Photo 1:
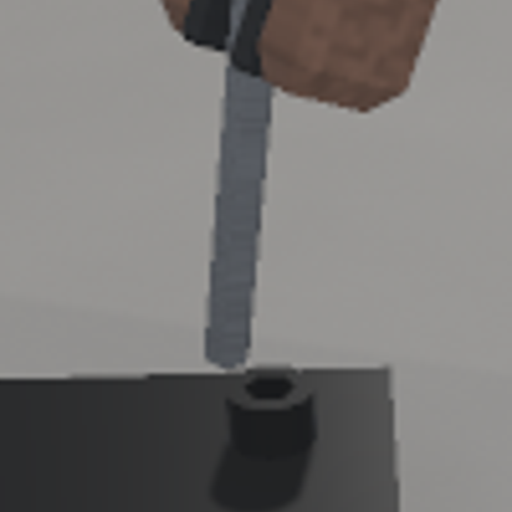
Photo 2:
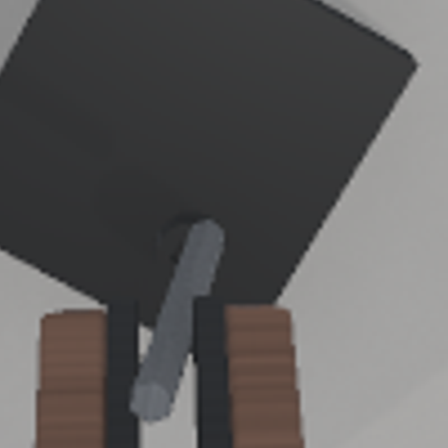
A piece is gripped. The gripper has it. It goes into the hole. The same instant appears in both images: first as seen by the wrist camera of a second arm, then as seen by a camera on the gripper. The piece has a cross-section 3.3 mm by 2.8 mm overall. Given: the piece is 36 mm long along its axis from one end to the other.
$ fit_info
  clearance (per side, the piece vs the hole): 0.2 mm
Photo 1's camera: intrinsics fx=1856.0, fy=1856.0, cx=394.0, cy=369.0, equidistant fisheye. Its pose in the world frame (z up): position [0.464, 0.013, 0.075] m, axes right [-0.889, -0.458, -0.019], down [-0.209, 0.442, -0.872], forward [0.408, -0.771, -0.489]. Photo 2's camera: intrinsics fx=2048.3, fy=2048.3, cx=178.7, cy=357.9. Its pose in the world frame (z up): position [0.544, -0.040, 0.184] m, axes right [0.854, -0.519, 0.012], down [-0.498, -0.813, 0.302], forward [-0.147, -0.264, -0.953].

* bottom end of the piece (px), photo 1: (226, 358)
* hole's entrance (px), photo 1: (269, 387)
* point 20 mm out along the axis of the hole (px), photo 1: (254, 115)
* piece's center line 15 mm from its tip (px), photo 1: (242, 163)
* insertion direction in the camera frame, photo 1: [0.02, 0.87, 0.49]
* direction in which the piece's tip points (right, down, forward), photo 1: [-0.12, 0.83, 0.55]
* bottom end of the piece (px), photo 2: (207, 236)
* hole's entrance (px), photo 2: (191, 257)
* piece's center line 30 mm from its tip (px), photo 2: (162, 369)
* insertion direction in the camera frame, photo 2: [-0.01, -0.30, 0.95]
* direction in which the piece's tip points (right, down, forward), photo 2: [0.12, -0.37, 0.92]
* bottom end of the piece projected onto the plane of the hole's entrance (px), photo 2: (206, 229)
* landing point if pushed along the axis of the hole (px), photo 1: (228, 389)

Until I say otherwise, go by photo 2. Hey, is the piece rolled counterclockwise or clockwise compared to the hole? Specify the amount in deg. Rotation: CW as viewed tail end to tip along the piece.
Can't tell exactly from this view: probably between 3.0° counterclockwise and 31.0° counterclockwise. I'd look again from closer, or from another side.

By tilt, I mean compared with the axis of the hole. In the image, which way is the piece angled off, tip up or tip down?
Tip up

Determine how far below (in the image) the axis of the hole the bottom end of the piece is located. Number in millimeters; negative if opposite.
-3

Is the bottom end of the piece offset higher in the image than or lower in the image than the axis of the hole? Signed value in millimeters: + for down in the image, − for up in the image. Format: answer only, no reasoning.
-3

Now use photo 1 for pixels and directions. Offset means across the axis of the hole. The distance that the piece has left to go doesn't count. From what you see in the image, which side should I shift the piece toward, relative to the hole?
The right

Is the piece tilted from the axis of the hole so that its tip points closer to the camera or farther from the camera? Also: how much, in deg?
farther, 4.9°

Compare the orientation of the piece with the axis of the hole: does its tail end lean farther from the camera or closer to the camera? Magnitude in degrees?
closer, 4.9°
